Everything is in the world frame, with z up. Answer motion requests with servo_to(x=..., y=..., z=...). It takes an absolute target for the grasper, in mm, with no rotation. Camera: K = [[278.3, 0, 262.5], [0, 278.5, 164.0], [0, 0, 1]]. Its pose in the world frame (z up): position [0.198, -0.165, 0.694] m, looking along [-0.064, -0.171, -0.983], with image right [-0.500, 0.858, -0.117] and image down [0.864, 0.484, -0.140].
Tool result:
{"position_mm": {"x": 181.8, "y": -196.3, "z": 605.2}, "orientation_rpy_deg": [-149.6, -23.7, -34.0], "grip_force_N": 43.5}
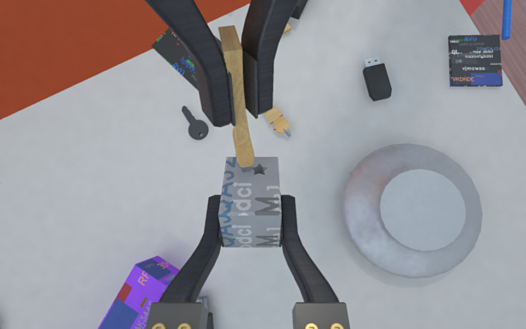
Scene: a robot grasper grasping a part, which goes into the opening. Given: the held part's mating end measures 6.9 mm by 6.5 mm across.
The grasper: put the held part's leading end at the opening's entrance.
servo_to(x=179.2, y=-191.5, z=604.3)

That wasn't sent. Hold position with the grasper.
servo_to(x=181.8, y=-196.3, z=605.2)
